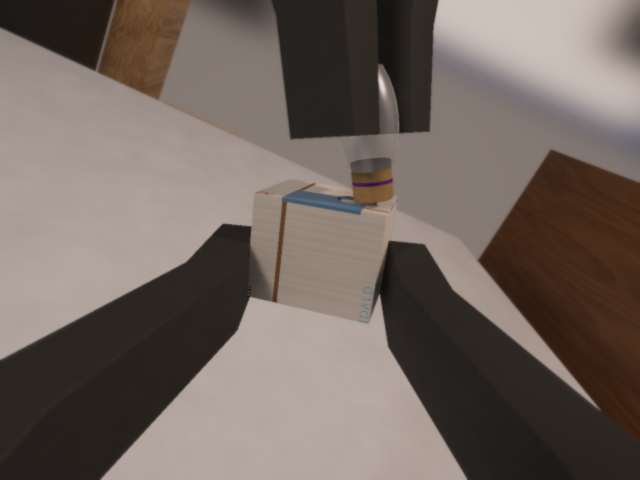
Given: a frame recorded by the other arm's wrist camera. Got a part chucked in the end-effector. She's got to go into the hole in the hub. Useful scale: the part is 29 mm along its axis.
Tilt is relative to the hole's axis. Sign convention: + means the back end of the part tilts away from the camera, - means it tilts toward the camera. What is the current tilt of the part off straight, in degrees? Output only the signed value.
-2.5
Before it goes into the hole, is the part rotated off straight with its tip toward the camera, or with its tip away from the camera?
It's rotated with its tip away from the camera.
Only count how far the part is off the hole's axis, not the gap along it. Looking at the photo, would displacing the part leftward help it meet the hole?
Yes
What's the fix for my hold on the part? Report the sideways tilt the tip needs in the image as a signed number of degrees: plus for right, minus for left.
-13.4°
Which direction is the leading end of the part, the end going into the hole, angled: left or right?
right
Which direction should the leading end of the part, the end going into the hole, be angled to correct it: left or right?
left
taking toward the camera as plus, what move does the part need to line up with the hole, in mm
-3 mm
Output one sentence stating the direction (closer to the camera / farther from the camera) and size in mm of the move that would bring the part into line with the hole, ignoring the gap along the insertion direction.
Move it 3 mm farther from the camera.
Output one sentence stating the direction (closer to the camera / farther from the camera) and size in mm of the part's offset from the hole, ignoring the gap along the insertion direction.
The part is 3 mm closer to the camera.
